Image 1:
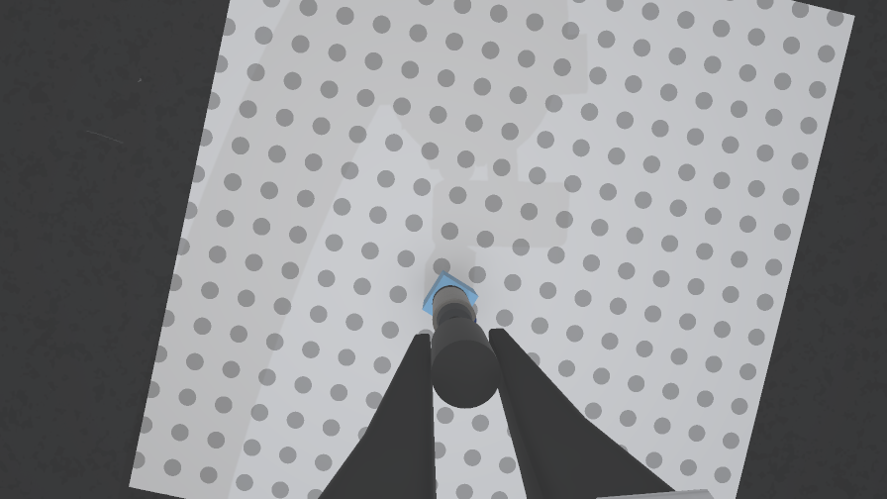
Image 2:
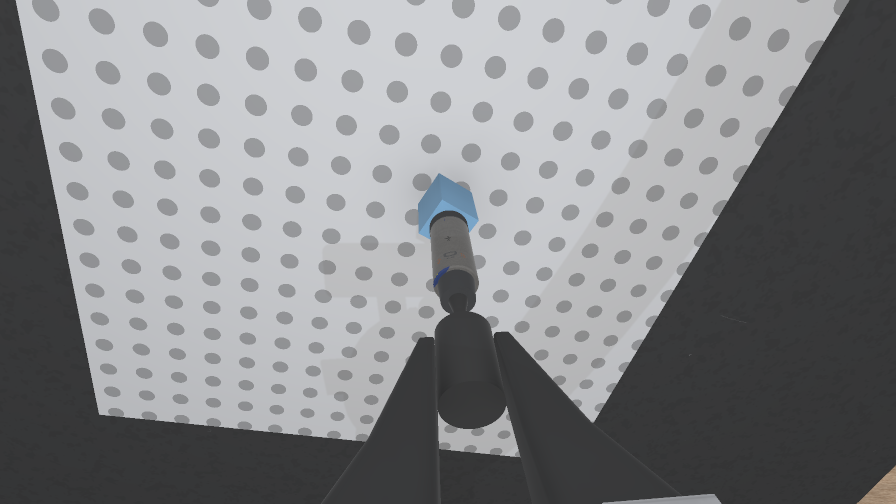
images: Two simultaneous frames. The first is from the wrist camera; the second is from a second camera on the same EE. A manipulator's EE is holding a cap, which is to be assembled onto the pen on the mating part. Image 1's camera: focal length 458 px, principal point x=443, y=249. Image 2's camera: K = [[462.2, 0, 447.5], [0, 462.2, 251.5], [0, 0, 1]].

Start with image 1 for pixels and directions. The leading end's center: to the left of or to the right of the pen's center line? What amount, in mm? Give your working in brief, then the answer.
Leading end at x=459, y=345, pen at x=456, y=329
Gap along the axis ≈ 13.8 mm
Pushed straight on, it lands at x=457, y=335
Its miss has a component of 0.6 px right
Scale that way ≈ 2.74 px/mm
Offset = 0.6 / 2.74 = 0.2 mm
Final answer: Right, 0.2 mm
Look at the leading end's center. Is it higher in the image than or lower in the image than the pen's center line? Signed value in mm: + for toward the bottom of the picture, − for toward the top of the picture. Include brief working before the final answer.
Leading end at x=459, y=345, pen at x=456, y=329
Gap along the axis ≈ 13.8 mm
Pushed straight on, it lands at x=457, y=335
Its miss has a component of 6.4 px toward the bottom of the picture
Scale that way ≈ 2.73 px/mm
Offset = 6.4 / 2.73 = 2.3 mm
Final answer: 2.3
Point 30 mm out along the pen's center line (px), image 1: x=461, y=350
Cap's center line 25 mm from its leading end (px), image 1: x=464, y=368
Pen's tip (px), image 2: x=459, y=312
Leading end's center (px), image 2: x=462, y=333
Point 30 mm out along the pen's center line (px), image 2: x=468, y=375
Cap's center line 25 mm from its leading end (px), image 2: x=470, y=391
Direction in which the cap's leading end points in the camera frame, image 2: [-0.05, -0.50, 0.86]
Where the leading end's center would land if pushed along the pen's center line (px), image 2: x=459, y=307
